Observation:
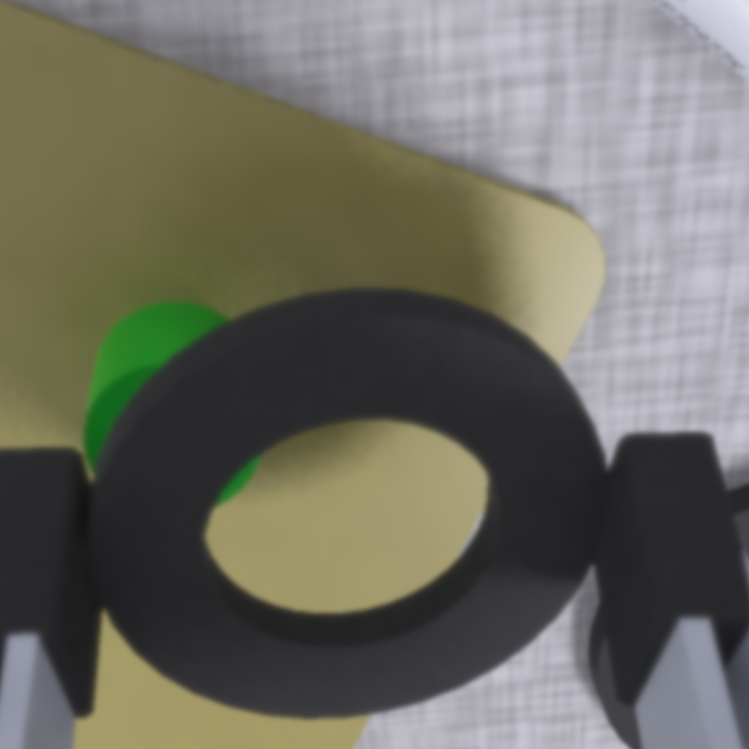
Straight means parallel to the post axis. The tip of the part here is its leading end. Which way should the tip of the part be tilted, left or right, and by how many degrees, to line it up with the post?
Right, 3 degrees

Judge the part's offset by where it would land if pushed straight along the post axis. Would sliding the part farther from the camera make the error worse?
Yes

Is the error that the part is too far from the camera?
Yes

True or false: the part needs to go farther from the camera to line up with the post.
False

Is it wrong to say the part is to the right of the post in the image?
No

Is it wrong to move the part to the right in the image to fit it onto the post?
Yes

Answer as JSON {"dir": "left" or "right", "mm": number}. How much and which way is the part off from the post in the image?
{"dir": "right", "mm": 17}

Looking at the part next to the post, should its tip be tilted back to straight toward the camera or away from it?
Its tip should be tilted back away from the camera.

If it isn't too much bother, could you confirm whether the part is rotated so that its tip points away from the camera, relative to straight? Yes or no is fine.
No
